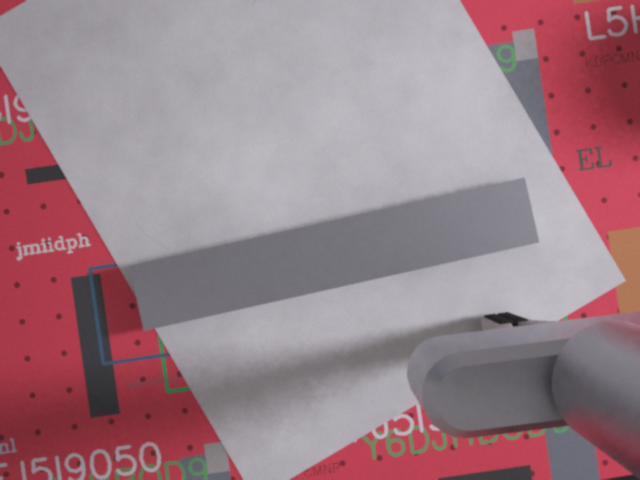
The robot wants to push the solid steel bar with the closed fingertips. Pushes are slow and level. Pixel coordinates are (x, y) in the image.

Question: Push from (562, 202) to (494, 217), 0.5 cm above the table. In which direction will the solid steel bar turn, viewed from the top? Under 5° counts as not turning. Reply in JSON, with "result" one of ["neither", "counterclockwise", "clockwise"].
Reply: {"result": "neither"}
